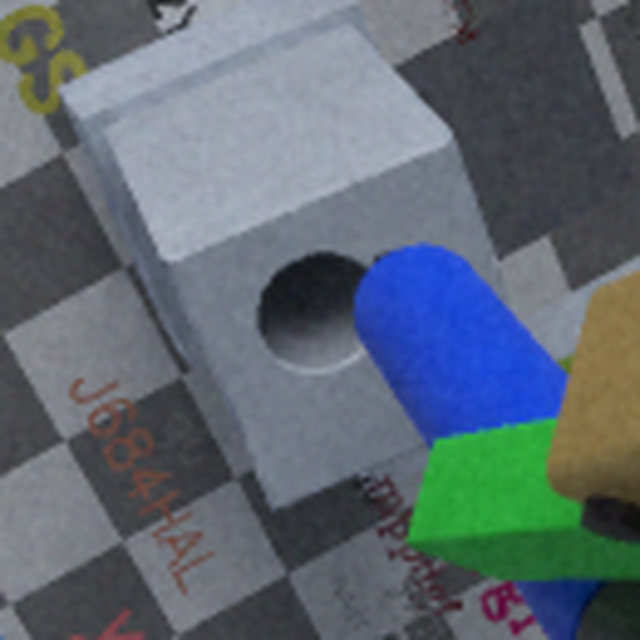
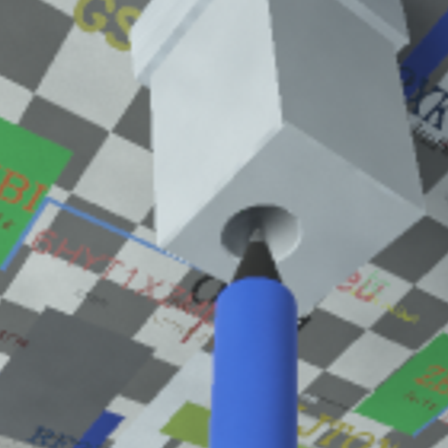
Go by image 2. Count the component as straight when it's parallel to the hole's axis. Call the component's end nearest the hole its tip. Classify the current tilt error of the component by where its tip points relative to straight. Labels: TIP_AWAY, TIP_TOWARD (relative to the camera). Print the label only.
TIP_AWAY
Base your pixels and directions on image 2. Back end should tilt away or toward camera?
away
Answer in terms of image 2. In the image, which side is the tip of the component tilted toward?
Right
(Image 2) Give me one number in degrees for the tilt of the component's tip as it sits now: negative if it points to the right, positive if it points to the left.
-5°
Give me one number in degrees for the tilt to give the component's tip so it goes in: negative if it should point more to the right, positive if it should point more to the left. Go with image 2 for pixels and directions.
+5°
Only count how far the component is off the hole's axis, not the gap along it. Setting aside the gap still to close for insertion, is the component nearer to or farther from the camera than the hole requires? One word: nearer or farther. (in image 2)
nearer
